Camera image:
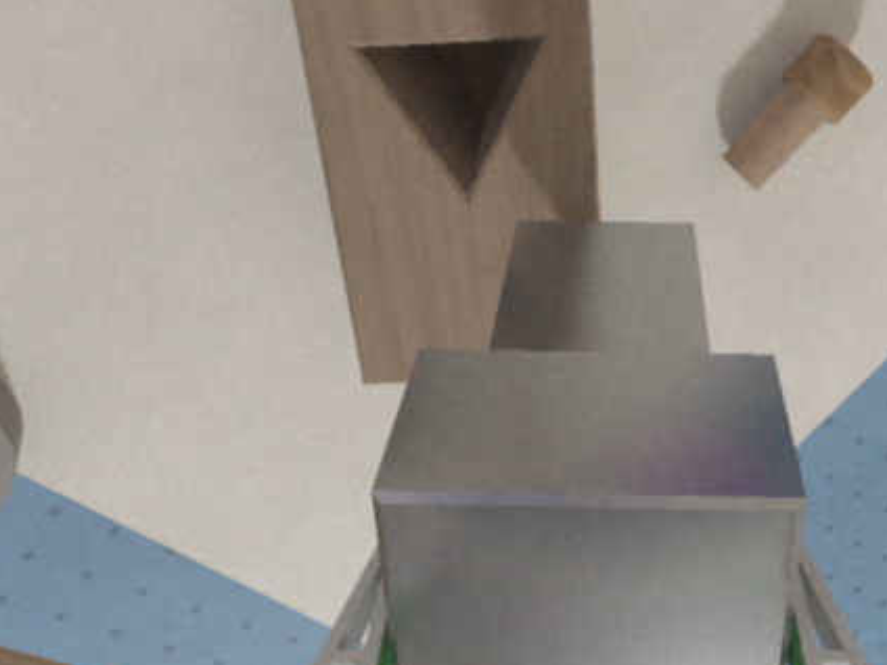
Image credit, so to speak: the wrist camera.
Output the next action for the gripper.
Roll the grasped insert 3° anticlockwise, as seen from its rear end. Shift the grasped insert 33.0 mm to the left and 27.5 mm toward the viewer. Then guide it straight in.
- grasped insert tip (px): (604, 268)
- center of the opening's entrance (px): (455, 97)
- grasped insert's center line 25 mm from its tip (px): (602, 325)
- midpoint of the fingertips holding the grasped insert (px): (591, 537)
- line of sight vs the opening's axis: 19°
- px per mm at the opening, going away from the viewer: 5.1
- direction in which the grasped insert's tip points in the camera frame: [0.03, -0.52, 0.85]
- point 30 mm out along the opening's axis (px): (438, 152)
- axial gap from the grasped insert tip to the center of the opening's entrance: 9.3 mm
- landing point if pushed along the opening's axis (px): (604, 248)
